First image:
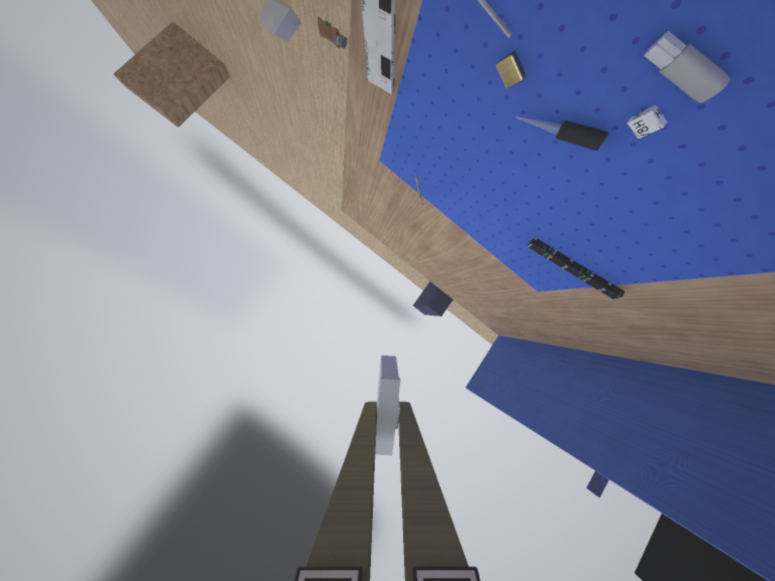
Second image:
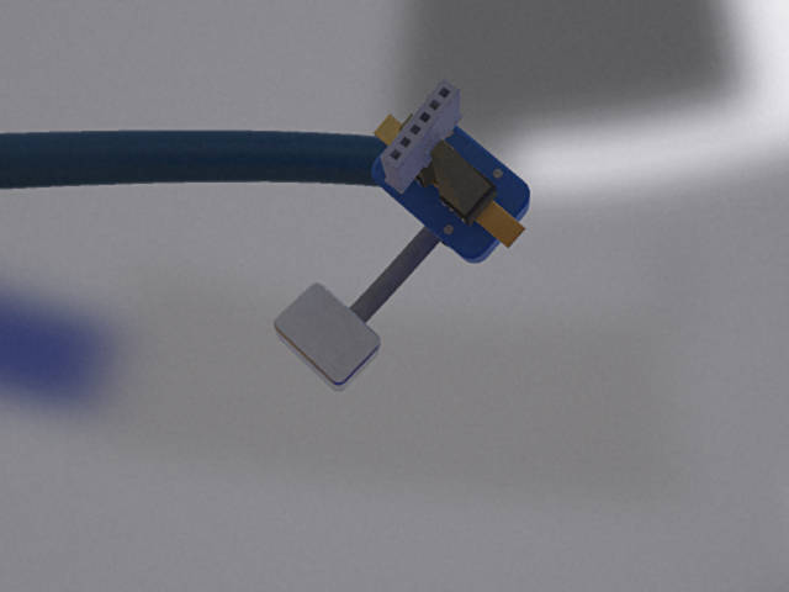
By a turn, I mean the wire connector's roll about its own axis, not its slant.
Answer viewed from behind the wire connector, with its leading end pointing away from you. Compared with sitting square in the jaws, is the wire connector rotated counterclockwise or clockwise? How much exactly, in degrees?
clockwise, 5.0 degrees
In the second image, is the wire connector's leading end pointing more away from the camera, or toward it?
toward
